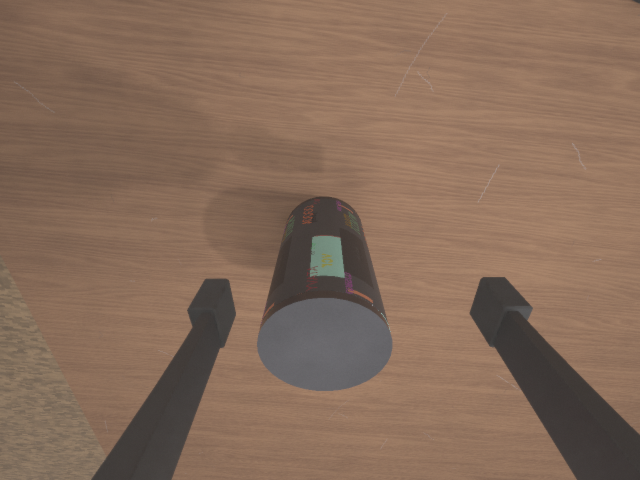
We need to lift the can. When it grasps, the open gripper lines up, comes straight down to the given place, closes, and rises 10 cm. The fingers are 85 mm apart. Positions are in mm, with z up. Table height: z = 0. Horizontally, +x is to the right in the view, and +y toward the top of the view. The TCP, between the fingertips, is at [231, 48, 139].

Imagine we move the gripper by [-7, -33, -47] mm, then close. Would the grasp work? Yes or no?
Yes

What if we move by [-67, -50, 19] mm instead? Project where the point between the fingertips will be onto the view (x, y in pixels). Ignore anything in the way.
[174, 428]

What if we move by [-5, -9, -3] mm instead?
[337, 308]
